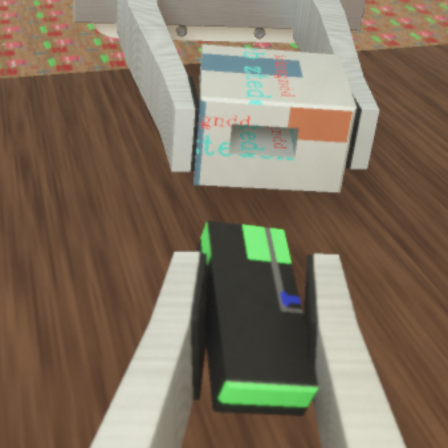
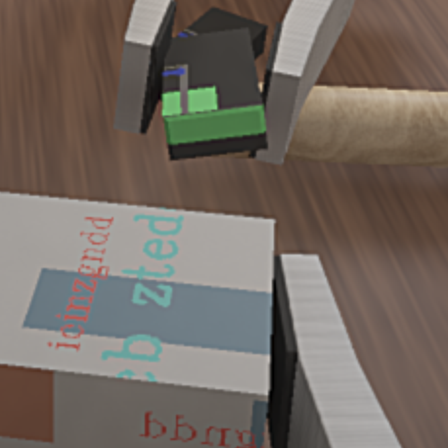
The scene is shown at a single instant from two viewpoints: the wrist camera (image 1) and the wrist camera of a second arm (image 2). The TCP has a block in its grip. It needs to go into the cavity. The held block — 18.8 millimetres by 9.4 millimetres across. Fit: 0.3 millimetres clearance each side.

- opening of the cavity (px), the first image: (263, 140)
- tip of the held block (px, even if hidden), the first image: (239, 236)
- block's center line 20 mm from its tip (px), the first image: (250, 303)
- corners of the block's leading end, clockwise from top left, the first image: (209, 220), (278, 229), (268, 252), (200, 244)
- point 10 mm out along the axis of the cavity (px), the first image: (265, 159)
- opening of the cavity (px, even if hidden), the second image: (141, 273)
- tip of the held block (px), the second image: (215, 134)
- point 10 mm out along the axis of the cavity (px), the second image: (149, 234)
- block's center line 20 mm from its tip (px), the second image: (212, 93)
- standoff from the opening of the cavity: 44 mm
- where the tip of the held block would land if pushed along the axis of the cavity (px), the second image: (196, 281)
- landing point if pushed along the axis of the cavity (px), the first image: (234, 140)
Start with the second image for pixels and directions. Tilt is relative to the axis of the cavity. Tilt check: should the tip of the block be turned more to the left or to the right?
left
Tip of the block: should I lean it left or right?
Left.
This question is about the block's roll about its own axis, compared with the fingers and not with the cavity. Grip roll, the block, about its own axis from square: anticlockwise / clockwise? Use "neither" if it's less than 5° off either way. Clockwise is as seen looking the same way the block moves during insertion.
clockwise
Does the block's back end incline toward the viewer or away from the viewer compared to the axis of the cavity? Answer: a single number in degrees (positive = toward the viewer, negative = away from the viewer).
-6
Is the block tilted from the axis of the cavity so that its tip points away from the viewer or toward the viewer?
toward
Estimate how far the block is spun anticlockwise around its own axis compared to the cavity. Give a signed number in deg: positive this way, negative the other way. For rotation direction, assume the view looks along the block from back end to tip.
-11
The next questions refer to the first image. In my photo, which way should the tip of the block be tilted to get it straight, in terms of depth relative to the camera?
Away from the camera
